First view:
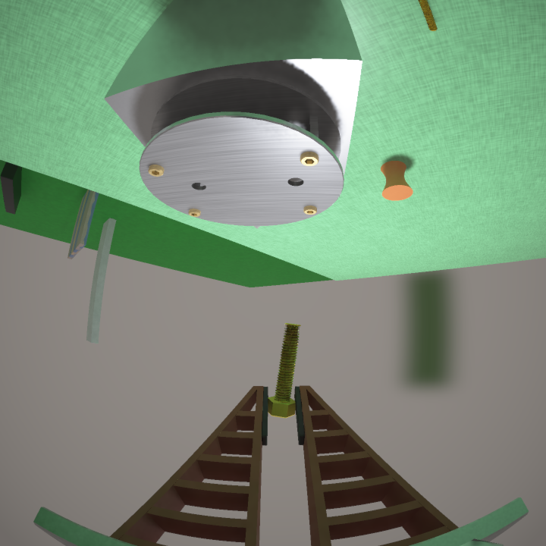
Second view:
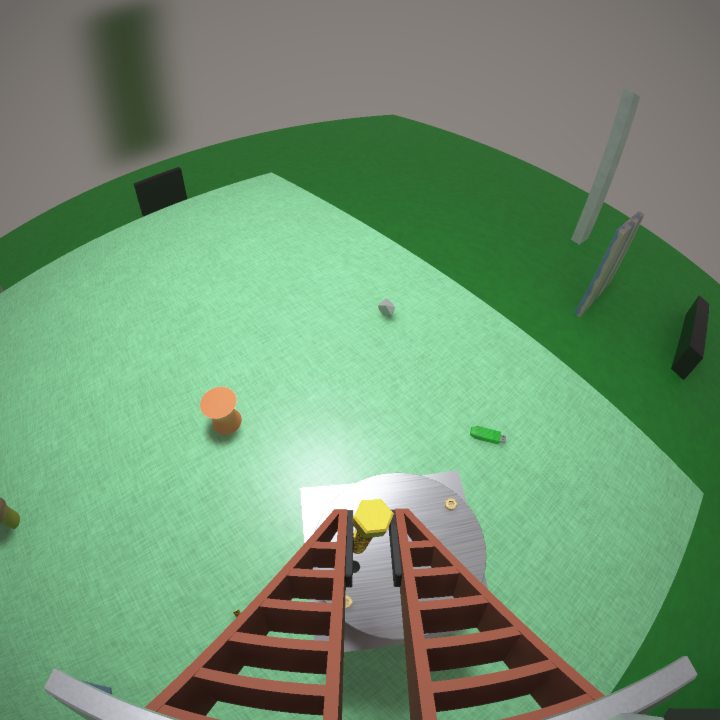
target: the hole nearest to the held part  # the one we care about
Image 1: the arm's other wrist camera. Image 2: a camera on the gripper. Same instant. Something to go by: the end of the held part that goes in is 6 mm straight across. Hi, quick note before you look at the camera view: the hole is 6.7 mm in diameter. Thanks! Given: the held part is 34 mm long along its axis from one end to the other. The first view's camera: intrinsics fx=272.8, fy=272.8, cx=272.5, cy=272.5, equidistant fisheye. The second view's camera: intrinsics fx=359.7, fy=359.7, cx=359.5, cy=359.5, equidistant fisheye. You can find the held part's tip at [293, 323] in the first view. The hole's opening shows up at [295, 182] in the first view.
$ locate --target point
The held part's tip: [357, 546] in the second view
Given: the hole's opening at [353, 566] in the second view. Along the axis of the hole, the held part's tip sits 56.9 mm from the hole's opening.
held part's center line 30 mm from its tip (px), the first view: [281, 404]
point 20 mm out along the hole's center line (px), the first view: [294, 226]
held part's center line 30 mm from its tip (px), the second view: [371, 519]
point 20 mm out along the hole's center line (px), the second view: [354, 561]
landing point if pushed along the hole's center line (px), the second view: [352, 566]
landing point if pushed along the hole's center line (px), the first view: [297, 182]

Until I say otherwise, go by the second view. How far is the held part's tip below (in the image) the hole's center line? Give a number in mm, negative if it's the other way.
0.1

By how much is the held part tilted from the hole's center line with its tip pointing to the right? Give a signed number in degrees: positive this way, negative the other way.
-5

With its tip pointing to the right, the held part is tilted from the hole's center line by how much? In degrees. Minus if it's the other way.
-5

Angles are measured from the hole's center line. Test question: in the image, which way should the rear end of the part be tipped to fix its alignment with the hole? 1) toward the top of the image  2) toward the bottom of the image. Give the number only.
2

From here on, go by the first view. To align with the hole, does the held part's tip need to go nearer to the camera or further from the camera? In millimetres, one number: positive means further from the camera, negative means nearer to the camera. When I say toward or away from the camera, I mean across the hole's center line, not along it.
0.1
